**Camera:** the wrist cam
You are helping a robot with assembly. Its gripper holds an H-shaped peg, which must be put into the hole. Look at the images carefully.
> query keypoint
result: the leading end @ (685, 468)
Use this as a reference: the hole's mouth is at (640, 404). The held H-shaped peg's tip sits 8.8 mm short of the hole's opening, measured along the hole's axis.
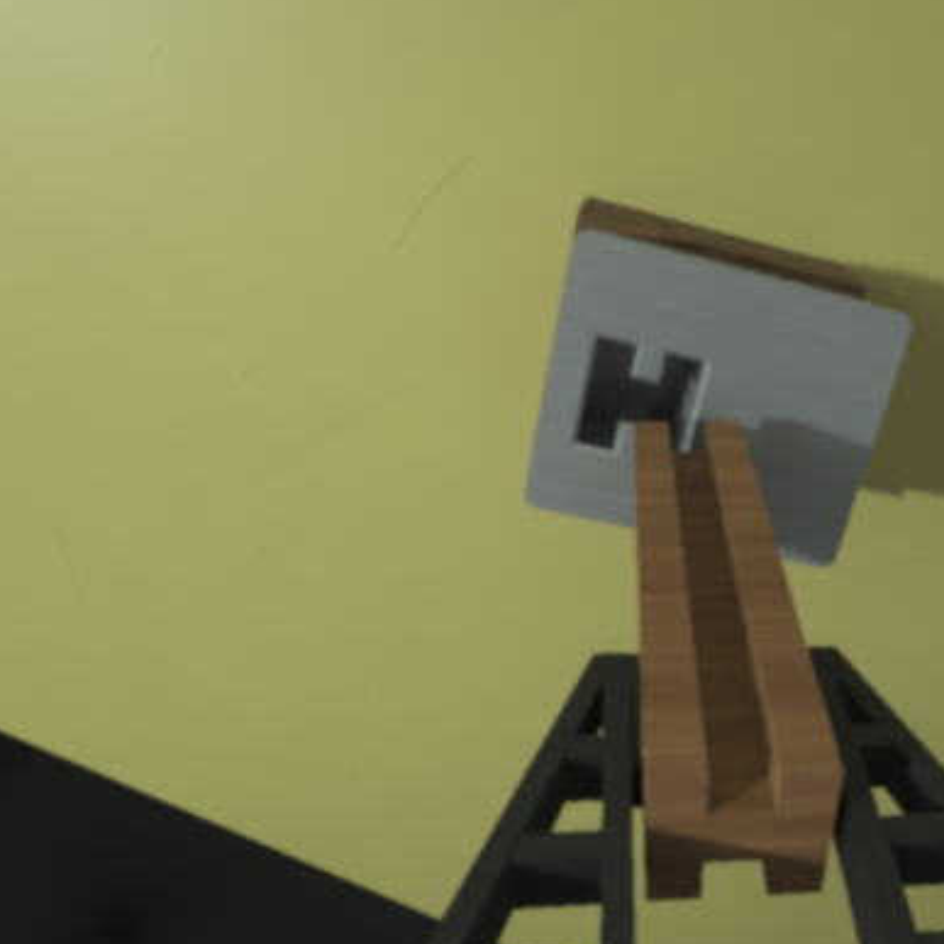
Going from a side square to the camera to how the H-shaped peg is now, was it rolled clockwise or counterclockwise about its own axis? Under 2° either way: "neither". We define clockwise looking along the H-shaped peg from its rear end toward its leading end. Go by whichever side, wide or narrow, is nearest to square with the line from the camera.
Clockwise

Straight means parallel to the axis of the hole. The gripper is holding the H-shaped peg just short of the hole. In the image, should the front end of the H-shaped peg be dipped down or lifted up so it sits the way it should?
down

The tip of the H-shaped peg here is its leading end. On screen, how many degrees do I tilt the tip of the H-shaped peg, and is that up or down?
12°, down

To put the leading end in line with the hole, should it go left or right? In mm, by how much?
9 mm left

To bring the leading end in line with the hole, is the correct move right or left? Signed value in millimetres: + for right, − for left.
-9

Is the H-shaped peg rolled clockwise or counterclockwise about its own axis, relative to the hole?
Counterclockwise

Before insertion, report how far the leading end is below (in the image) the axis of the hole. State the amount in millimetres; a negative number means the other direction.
12

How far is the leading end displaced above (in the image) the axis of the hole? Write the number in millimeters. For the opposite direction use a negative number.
-12
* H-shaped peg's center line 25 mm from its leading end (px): (695, 534)
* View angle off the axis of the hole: 12°
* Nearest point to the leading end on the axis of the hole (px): (640, 413)
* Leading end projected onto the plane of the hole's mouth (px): (683, 457)
